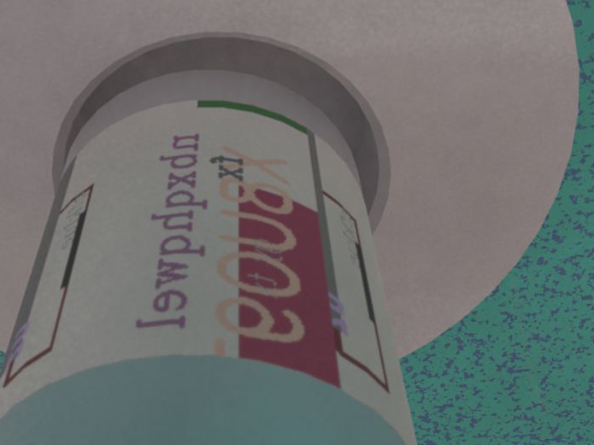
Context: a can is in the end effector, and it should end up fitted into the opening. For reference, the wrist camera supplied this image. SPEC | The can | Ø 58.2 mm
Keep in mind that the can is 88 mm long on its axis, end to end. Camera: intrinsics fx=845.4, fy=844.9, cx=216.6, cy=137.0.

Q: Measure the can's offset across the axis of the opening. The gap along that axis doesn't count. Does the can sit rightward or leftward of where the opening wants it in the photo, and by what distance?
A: Leftward, 2 mm

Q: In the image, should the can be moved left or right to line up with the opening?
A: Right

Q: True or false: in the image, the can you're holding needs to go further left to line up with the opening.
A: False
